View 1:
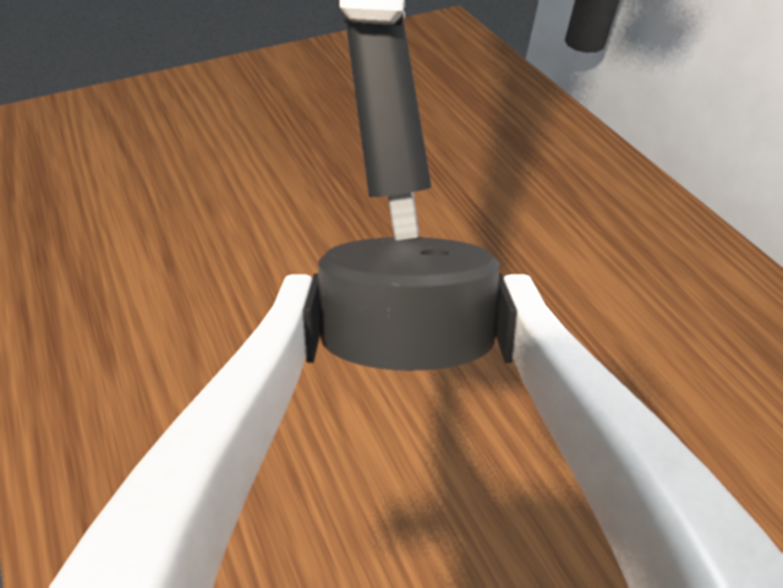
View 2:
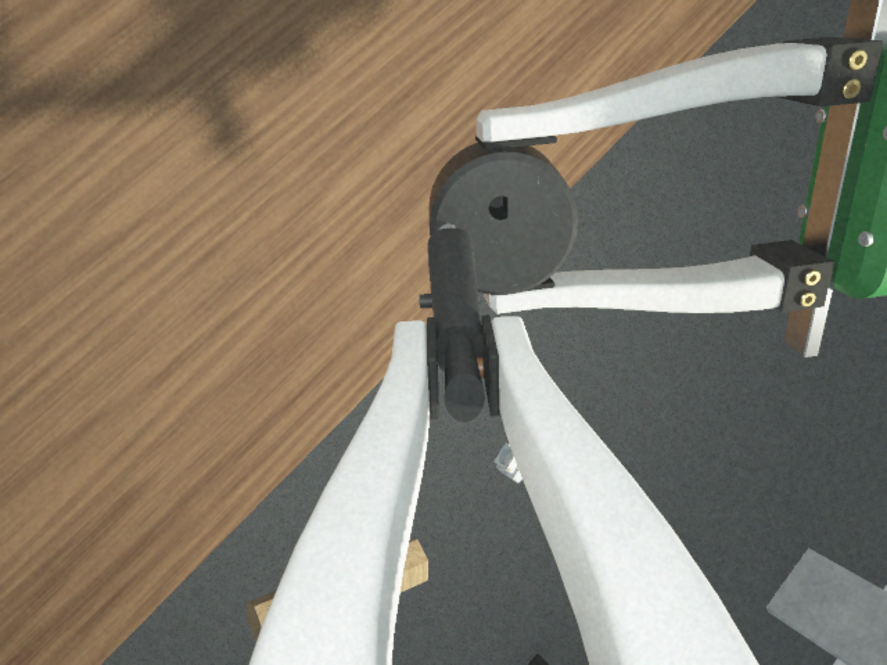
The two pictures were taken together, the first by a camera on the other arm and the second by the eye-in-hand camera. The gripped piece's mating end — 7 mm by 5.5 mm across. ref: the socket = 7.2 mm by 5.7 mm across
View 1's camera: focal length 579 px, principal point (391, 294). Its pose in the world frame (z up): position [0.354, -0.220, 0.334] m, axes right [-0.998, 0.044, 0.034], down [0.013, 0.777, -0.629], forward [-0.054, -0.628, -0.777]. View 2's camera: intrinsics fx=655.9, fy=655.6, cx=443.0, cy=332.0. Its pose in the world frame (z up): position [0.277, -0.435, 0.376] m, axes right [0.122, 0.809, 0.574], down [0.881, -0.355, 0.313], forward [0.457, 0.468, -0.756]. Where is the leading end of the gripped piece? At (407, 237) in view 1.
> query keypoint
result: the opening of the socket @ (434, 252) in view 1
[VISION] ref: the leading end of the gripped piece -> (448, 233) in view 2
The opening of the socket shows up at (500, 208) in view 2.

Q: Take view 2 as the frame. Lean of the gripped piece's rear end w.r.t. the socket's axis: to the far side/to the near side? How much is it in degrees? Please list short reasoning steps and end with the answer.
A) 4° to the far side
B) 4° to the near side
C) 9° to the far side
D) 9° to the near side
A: Tip at (448, 233)
50 mm back along its center line: (458, 333)
If it were straight, that would be at (455, 304)
The difference has a component of 30.1 px to the far side
At about 3.86 px/mm, that's 30.1 / 3.86 = 7.8 mm
Its rear end leans asin(7.8 / 50) = 9° that way, so its tip points to the near side
Answer: C
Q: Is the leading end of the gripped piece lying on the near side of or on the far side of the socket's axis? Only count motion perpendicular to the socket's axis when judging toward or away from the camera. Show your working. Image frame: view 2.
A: View 2: tip at (448, 233), socket at (500, 208)
View 1: tip at (407, 237), socket at (434, 252)
Let g be the gap along the axis, d the offset away from view 2's camera, and s the offset to the right in view 2
s ≈ -16.8 mm
In view 2 it looks 1.5 mm out along the axis: 0.3 g + 0.94 d + 0.13 s = 1.5
In view 1 it looks 4.2 mm out along the axis: 0.97 g - 0.06 d - 0.22 s = 4.2
Solving: g = 0.7 mm, d = 3.7 mm
Answer: far side
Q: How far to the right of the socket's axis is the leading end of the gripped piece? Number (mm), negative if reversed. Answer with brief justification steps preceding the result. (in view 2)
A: Tip at (448, 233), socket at (500, 208)
Gap along the axis ≈ 0.7 mm
Pushed straight in, it lands at (448, 233)
Its miss has a component of 57.0 px left
Scale that way ≈ 3.39 px/mm
Offset = 57.0 / 3.39 = 16.8 mm
Answer: -16.8
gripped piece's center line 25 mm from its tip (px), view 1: (393, 144)
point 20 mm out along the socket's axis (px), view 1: (436, 171)
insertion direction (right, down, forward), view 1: [0.00, 0.95, 0.30]
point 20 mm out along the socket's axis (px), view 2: (508, 229)
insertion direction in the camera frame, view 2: [-0.03, -0.46, 0.89]
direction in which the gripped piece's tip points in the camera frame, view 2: [-0.04, -0.59, 0.81]
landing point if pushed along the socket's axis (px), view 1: (406, 239)
